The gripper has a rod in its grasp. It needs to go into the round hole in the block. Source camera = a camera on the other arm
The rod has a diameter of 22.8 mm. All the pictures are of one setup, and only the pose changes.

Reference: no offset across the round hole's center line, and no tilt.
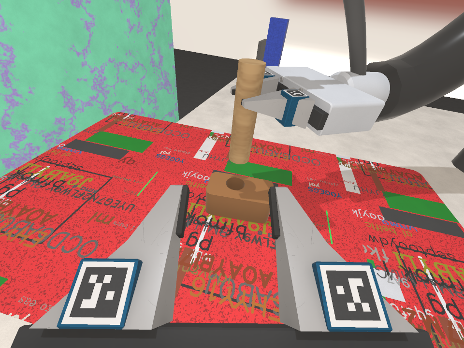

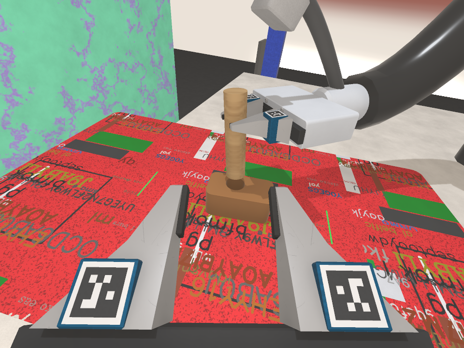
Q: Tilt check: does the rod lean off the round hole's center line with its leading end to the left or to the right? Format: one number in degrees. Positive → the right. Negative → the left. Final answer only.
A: 6
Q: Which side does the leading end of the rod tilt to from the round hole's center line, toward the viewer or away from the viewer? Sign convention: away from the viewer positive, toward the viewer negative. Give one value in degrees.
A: -3
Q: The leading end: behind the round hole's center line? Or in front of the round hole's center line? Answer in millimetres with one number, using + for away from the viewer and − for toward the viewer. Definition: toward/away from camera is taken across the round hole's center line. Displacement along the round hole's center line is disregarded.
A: 4.2
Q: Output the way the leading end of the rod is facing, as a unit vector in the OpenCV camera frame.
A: [0.01, 0.81, 0.59]

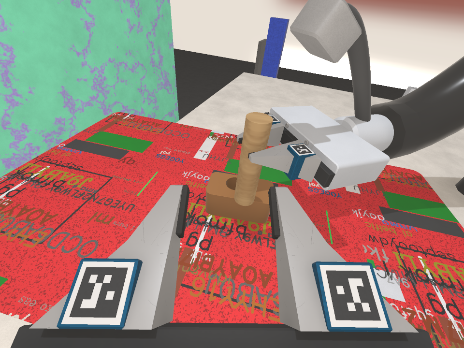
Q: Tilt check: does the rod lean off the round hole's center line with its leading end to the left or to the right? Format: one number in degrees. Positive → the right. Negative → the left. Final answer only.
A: 0
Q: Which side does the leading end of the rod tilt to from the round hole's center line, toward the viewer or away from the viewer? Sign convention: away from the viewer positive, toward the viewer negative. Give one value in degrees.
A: 0
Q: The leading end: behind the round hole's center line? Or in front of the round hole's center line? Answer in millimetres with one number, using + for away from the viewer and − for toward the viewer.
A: -25.4
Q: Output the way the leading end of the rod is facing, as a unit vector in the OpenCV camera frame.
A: [-0.09, 0.77, 0.63]

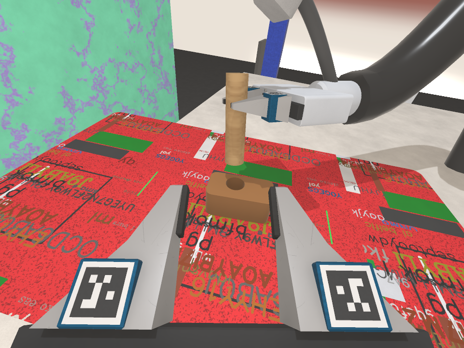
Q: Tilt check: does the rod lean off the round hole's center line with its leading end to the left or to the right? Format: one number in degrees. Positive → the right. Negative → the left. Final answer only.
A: 5
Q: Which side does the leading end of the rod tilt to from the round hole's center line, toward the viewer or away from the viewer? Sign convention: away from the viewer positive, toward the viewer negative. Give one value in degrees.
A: -11
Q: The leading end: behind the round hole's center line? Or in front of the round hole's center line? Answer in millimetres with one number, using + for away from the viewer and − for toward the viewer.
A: 13.9
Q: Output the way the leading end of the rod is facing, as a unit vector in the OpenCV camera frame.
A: [-0.03, 0.88, 0.47]

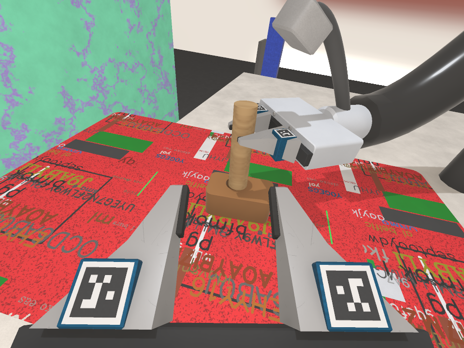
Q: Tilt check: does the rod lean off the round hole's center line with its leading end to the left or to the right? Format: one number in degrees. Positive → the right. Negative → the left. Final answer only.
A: 2
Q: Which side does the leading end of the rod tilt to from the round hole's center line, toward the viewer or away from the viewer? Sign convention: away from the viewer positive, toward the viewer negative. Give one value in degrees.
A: -3
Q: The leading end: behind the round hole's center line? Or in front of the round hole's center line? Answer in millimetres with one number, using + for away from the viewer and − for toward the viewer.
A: -3.2
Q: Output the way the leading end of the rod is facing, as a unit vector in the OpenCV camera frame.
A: [-0.07, 0.80, 0.60]
